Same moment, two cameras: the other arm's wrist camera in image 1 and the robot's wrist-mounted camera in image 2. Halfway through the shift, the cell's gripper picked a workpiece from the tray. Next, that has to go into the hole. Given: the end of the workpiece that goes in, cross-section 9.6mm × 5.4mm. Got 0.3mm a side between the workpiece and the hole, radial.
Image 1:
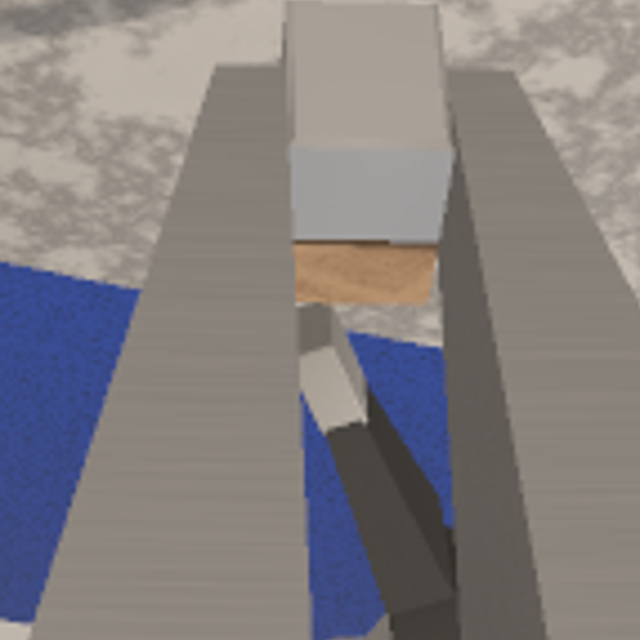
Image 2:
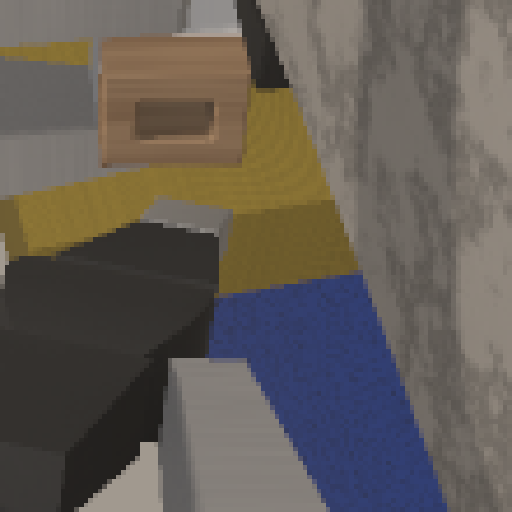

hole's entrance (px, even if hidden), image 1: (348, 231)
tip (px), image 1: (308, 327)
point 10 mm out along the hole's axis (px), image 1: (341, 290)
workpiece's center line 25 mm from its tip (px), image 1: (381, 485)
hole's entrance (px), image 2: (175, 122)
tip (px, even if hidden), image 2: (193, 223)
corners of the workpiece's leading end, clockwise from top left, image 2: (160, 197), (231, 210), (225, 249), (155, 236)
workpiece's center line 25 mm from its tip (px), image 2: (154, 275)
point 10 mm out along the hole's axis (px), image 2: (183, 167)
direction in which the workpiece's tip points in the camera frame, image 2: [0.28, -0.29, 0.92]
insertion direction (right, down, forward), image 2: [-0.02, -0.66, 0.75]
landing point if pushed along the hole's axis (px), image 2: (179, 140)
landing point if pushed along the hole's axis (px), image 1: (318, 226)

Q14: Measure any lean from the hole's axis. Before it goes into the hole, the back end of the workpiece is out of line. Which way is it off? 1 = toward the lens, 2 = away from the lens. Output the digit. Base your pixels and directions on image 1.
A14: 1

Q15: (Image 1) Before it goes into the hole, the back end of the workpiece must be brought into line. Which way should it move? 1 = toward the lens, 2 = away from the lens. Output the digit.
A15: 2

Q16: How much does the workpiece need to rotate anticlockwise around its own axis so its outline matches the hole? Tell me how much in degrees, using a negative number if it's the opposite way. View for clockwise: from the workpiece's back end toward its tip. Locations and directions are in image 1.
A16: +3

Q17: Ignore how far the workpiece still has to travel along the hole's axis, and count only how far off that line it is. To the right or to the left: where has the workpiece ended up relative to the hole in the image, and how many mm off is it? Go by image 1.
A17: To the left, 3.1 mm

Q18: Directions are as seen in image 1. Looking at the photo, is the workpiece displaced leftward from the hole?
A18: Yes
